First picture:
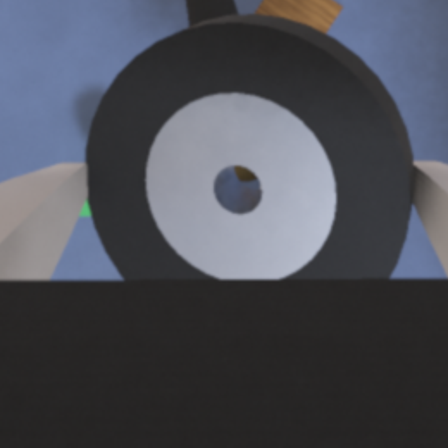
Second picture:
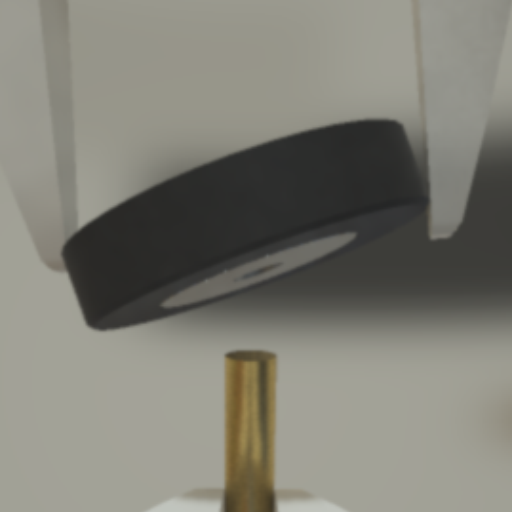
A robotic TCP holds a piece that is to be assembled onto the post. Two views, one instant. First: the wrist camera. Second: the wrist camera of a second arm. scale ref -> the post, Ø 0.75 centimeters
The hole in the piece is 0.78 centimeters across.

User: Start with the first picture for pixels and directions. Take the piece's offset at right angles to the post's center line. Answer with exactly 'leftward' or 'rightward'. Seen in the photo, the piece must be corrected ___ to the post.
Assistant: leftward

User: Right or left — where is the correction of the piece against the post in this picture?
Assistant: Left

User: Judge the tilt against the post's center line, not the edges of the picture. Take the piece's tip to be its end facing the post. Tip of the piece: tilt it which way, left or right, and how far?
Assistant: 19° to the left

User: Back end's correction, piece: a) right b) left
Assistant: a

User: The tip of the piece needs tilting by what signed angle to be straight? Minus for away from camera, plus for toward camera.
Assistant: +16°

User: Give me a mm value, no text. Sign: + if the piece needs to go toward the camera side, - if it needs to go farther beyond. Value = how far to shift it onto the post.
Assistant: -5.3
